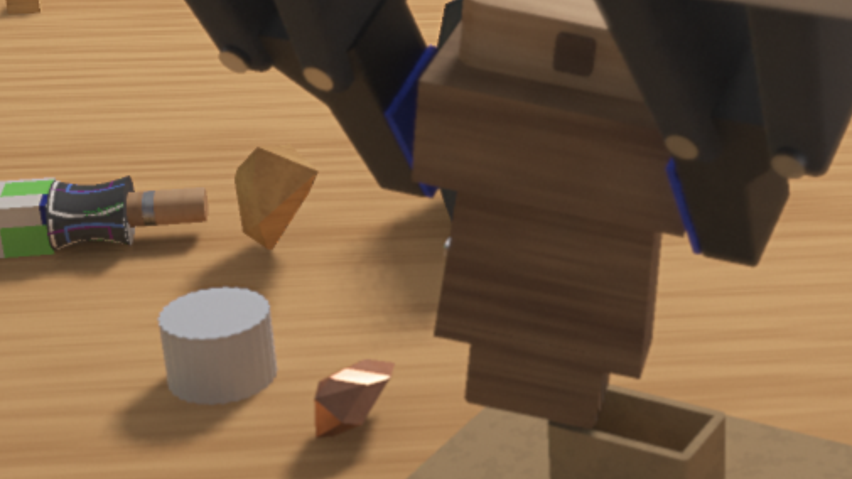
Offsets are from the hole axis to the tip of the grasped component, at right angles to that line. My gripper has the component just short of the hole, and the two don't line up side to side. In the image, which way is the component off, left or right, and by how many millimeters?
Left, 16 mm
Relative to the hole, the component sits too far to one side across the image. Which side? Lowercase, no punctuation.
left
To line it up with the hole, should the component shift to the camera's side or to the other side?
the camera's side
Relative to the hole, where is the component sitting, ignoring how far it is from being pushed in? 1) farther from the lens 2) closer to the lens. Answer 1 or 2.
1
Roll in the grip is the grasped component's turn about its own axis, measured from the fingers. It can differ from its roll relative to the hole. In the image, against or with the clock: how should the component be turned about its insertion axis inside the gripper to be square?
with the clock
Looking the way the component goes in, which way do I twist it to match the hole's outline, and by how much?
Clockwise, 16.9°
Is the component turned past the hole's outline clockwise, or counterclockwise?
counterclockwise
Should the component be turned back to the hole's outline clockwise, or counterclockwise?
clockwise
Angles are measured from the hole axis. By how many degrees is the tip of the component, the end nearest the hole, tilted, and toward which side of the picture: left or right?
8.2° to the left
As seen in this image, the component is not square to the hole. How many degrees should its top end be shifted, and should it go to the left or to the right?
8.2 degrees, to the left
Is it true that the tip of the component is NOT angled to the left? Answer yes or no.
no
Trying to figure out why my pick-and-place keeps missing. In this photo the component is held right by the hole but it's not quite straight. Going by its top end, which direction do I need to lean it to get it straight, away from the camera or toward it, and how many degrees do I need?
Away from the camera, 4.9°
